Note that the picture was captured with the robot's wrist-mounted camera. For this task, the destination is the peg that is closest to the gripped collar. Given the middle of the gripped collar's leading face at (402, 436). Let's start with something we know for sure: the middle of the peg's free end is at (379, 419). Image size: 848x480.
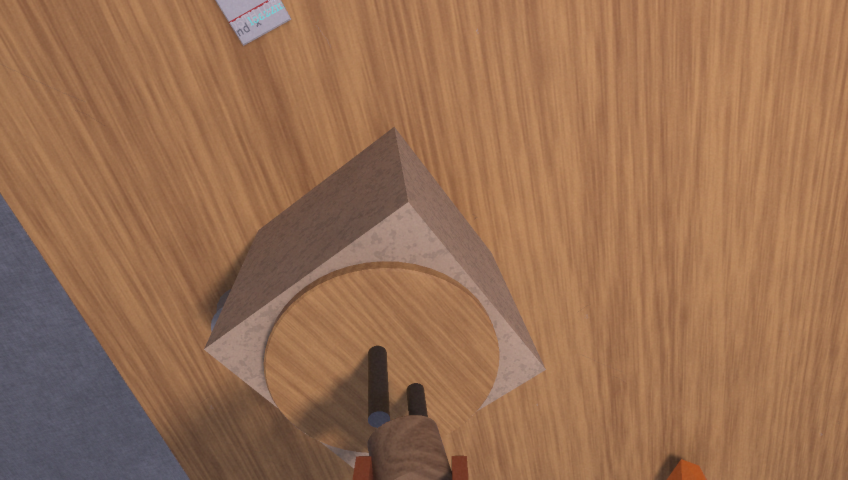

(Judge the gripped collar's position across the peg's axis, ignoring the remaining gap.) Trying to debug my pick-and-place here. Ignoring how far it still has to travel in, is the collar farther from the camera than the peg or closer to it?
Closer

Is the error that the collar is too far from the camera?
No

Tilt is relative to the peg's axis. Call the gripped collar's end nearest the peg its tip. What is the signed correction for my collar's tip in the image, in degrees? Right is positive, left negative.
9.3°

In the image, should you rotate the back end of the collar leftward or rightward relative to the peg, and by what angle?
Leftward, 9.3°

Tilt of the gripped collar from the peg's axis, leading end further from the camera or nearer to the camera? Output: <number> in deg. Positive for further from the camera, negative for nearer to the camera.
-11.3

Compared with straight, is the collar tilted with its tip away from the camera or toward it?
It's tilted with its tip toward the camera.

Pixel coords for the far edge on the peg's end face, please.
(379, 427)

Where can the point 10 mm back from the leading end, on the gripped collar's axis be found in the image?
(411, 469)

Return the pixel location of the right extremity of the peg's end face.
(390, 418)

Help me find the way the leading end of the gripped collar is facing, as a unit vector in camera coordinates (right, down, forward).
[-0.26, -0.60, 0.76]

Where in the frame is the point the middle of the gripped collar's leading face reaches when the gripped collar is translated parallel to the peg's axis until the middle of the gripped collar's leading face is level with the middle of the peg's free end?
(400, 408)
